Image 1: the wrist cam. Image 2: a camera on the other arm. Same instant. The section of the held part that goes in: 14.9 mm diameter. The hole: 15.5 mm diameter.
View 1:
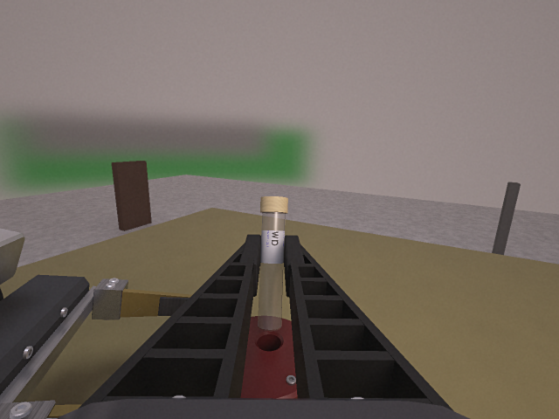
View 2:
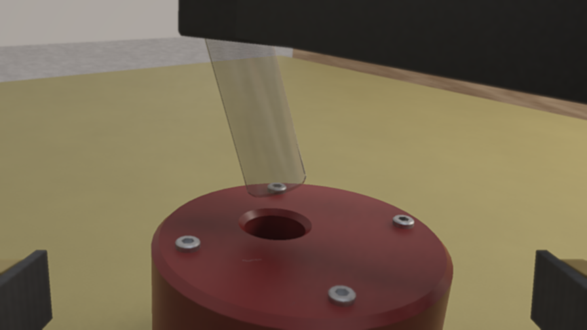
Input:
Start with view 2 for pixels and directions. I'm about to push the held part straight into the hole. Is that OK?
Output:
Not yet. Tilt the held part's upper end 18° right and 6° towards the camera, pivoting on its tip. Then slide it straight in.
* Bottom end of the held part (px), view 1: [269, 327]
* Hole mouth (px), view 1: [269, 340]
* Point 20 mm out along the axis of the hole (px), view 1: [269, 312]
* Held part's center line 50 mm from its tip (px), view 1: [272, 246]
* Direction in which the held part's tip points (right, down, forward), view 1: [-0.04, 1.00, -0.09]
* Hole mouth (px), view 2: [275, 223]
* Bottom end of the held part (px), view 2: [277, 187]
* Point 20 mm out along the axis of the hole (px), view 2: [280, 146]
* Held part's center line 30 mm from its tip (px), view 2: [245, 66]
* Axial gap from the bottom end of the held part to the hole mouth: 9.7 mm
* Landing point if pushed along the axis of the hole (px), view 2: [275, 223]
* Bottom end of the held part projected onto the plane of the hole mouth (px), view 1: [269, 340]
